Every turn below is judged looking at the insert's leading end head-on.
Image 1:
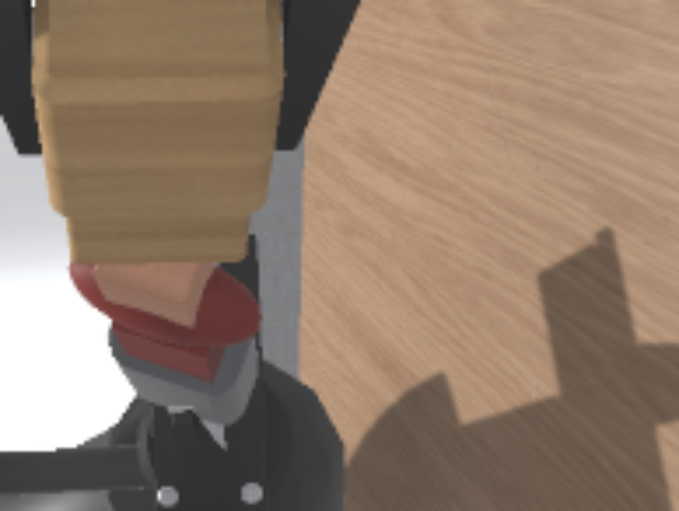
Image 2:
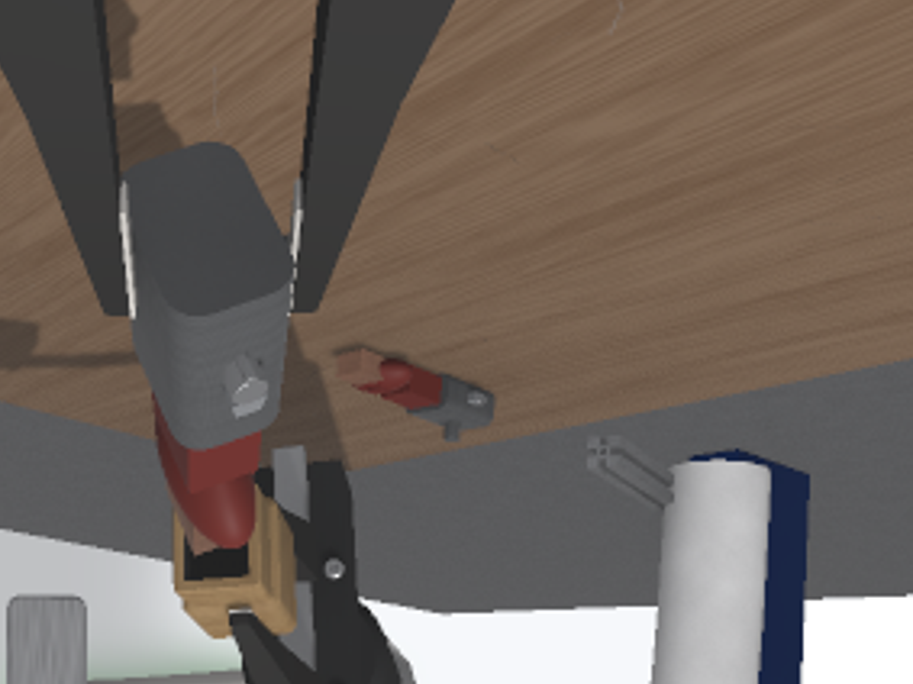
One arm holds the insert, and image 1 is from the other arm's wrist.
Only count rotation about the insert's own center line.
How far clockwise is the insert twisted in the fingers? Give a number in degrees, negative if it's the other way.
21
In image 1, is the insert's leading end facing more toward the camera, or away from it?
Toward
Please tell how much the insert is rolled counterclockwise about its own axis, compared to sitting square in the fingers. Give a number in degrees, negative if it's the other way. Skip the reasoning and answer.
-21
